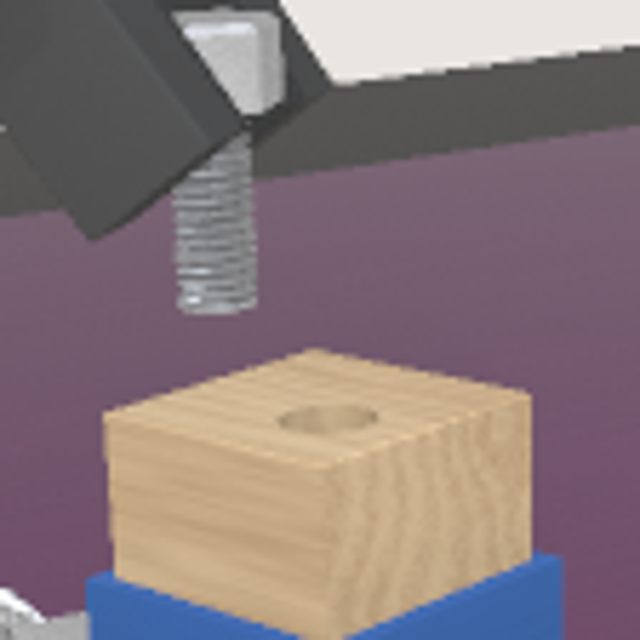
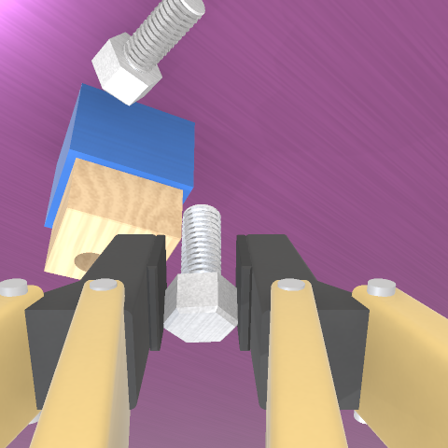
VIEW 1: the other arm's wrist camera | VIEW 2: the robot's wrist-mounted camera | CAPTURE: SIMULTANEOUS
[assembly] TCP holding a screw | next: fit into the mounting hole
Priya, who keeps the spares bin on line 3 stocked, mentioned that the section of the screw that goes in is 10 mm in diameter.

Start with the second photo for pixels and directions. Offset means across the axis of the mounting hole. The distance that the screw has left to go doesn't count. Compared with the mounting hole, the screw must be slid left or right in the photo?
Left

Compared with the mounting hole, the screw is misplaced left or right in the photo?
Right

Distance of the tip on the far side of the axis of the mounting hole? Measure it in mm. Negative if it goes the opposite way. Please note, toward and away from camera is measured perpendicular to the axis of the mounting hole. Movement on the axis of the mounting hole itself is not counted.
-29.9
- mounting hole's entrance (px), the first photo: (328, 419)
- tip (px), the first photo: (218, 304)
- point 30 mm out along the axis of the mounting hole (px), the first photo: (317, 127)
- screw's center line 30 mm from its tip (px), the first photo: (204, 46)
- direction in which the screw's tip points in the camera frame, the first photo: [0.05, 0.92, 0.38]
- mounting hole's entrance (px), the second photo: (92, 263)
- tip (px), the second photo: (201, 215)
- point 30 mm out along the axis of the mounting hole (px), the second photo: (79, 353)
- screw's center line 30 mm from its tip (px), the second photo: (200, 316)
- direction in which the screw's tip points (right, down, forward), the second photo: [0.00, -0.84, 0.55]
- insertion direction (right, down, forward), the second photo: [0.00, -0.84, 0.55]
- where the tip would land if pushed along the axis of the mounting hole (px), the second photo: (201, 206)
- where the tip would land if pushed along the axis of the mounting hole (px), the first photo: (219, 330)
